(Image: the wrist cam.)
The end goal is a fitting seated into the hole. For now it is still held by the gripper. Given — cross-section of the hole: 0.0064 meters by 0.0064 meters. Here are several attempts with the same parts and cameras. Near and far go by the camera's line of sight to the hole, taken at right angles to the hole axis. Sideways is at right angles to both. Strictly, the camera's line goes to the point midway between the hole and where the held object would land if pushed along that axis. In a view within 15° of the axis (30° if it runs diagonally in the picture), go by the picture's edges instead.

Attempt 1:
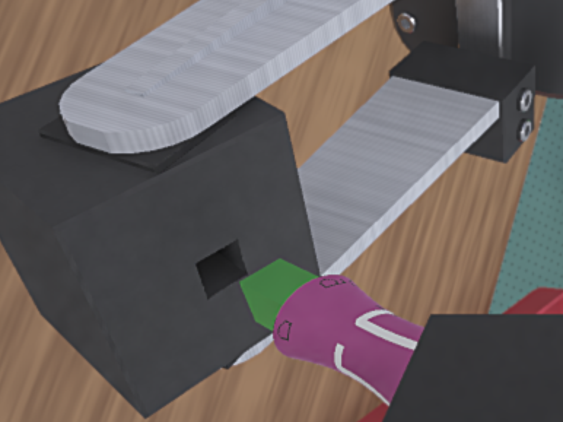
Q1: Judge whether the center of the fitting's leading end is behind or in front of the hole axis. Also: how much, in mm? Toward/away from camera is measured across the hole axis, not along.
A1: 2.3 mm in front
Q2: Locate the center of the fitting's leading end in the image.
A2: (266, 289)

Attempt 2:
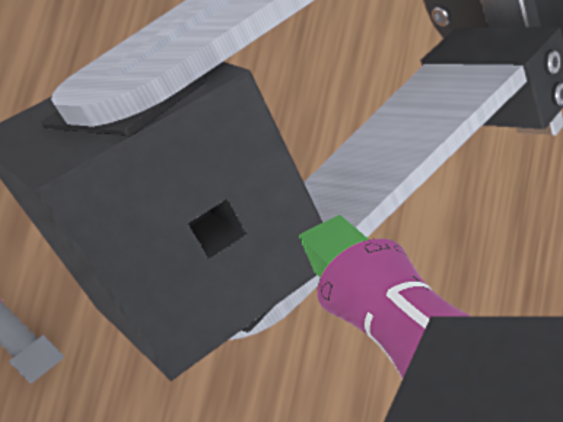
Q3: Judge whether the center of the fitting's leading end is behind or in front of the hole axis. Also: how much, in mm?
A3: 3.4 mm behind
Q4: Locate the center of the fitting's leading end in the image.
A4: (326, 242)

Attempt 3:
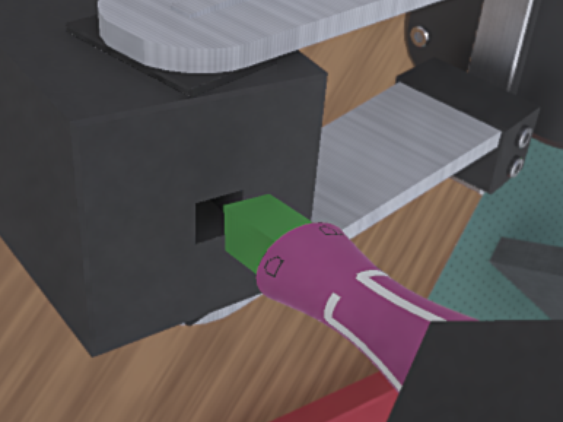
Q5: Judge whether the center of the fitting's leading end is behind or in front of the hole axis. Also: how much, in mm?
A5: 3.4 mm in front
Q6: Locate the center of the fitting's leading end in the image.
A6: (246, 221)

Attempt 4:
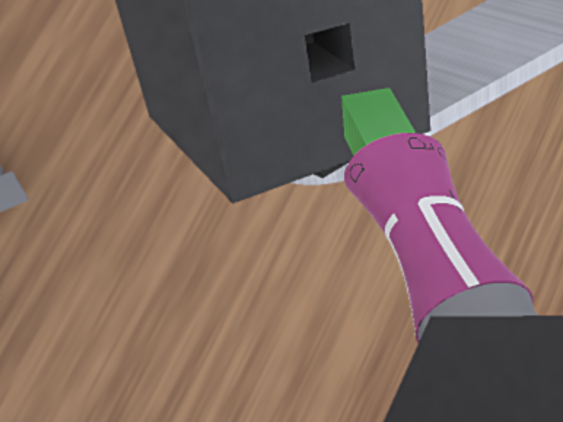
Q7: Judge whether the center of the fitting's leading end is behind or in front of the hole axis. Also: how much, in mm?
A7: 1.7 mm behind
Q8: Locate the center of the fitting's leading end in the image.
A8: (366, 111)

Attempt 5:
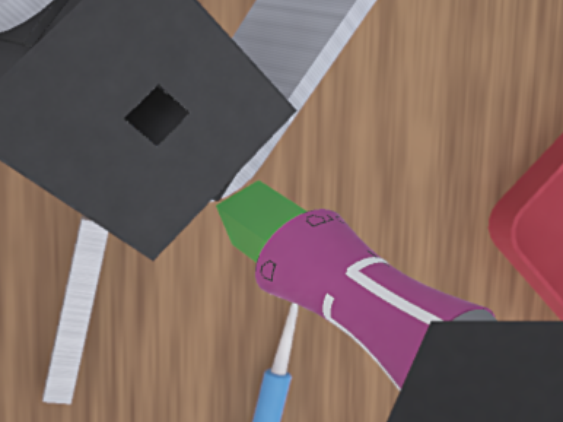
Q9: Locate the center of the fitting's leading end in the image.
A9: (244, 211)
